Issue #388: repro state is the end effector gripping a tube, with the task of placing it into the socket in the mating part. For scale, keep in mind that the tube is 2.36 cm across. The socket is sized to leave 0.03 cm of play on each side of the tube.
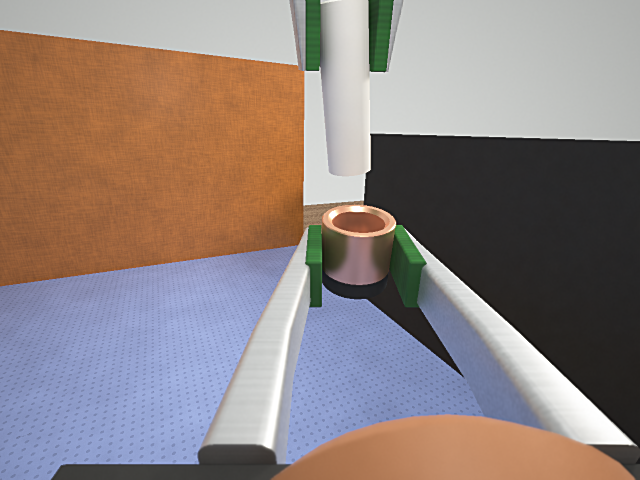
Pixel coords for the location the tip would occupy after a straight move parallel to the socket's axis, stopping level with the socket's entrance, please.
(348, 184)
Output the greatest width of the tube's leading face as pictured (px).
42
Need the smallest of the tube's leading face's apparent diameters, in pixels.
13
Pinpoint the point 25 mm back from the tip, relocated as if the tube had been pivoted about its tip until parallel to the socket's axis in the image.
(352, 122)
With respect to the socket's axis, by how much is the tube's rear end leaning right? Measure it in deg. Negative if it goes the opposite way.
-6.1
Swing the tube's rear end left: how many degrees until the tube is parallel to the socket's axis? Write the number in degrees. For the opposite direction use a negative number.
-6.1
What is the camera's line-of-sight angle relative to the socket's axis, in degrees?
65.0
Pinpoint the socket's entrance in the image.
(358, 218)
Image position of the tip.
(349, 169)
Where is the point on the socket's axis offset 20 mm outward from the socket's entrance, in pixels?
(362, 175)
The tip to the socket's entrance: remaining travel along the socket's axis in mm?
9.2 mm
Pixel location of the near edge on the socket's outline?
(358, 230)
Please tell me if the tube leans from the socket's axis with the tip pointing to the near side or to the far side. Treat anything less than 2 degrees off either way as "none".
none
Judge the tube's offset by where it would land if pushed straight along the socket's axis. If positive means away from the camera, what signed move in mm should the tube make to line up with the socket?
-44.9 mm
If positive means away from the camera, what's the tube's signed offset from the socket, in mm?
+44.9 mm
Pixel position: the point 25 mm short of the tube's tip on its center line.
(347, 122)
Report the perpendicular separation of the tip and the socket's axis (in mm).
45.3
